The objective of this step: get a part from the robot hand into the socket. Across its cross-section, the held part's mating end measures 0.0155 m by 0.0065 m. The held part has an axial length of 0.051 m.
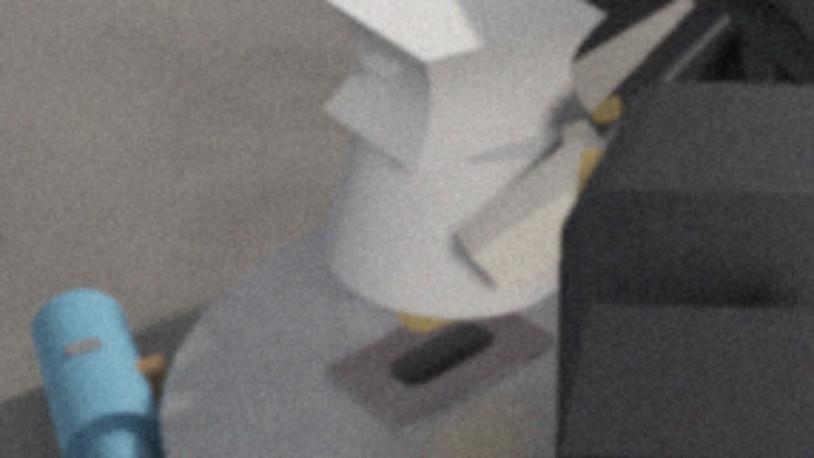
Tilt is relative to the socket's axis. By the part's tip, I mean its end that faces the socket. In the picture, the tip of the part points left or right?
left

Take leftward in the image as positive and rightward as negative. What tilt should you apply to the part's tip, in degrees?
-11°

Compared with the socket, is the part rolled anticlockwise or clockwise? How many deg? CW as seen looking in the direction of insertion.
2° anticlockwise

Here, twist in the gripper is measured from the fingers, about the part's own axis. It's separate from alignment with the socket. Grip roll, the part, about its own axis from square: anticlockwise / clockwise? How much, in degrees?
23° anticlockwise

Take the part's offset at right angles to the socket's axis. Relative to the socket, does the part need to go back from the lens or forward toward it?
Back from the lens, 3.6 mm.

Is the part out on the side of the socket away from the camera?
No

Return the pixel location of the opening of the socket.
[442, 353]

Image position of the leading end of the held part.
[443, 309]

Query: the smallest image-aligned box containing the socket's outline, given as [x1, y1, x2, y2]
[389, 323, 493, 385]

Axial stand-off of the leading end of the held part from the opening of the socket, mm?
11.2 mm

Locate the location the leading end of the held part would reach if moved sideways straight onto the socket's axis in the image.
[432, 297]

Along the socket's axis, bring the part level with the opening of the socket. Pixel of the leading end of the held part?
[452, 365]
